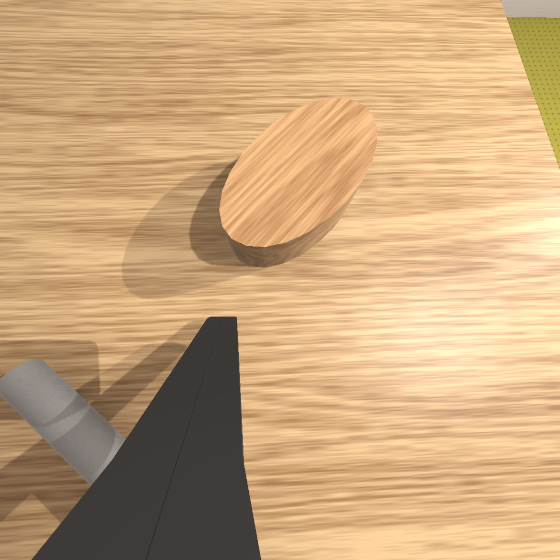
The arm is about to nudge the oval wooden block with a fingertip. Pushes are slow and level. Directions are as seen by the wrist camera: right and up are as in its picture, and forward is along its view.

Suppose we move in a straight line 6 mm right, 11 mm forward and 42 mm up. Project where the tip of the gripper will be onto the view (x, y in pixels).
(239, 233)

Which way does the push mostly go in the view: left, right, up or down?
up

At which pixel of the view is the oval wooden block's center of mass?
(299, 184)

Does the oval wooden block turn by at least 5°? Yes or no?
Yes

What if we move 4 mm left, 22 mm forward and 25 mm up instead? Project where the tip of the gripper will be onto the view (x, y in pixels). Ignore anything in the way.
(224, 267)

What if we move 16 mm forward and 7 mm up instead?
(230, 301)

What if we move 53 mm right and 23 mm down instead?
(341, 371)

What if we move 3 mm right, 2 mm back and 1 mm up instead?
(230, 319)
